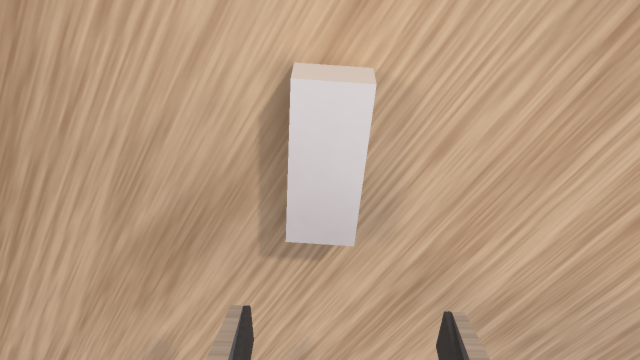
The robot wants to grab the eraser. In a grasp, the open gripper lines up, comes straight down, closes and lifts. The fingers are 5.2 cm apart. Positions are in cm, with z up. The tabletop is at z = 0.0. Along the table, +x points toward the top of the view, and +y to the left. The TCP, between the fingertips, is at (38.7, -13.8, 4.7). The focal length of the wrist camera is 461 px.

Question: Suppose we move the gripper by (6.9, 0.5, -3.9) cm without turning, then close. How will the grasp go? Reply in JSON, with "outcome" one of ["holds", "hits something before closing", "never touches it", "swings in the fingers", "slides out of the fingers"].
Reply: {"outcome": "never touches it"}

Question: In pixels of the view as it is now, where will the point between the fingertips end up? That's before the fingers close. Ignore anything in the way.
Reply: (330, 33)

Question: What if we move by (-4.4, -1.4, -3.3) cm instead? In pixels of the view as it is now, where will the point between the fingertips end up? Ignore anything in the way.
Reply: (375, 332)

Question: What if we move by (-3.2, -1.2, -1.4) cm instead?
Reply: (377, 355)

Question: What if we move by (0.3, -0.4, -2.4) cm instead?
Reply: (357, 258)

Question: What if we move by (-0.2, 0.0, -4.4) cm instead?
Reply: (342, 229)
